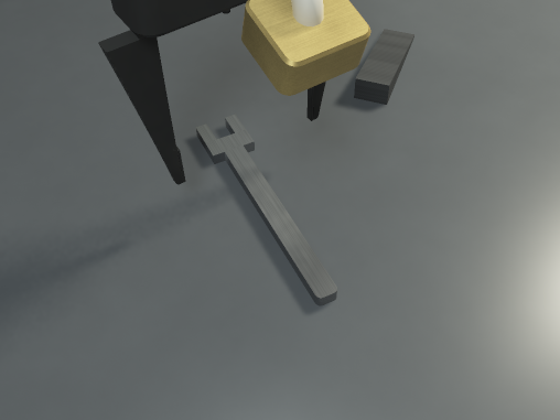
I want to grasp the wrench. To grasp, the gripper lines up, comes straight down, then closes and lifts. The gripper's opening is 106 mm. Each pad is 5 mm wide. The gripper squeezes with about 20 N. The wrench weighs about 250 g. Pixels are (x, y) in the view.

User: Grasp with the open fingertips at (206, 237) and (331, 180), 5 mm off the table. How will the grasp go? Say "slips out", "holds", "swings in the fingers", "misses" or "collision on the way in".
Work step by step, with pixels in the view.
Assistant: Way in: clear.
The fingers overlap it by 4 mm from their tips.
Width at the pads: 15 mm
Once gripped, the pads press on it head-on.
Weight: about 250 g
Center of mass: (261, 194), 16 mm horizontally from the middle of where it's gripped
The pads can hold that.
Answer: holds
